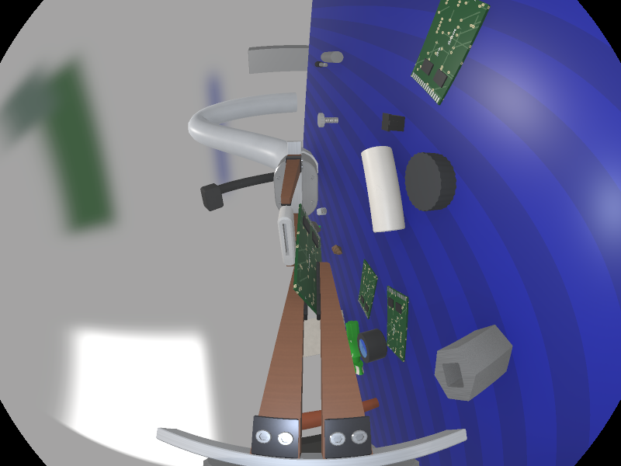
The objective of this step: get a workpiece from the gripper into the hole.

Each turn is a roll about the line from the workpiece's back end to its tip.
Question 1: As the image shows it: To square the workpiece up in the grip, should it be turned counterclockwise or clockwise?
clockwise
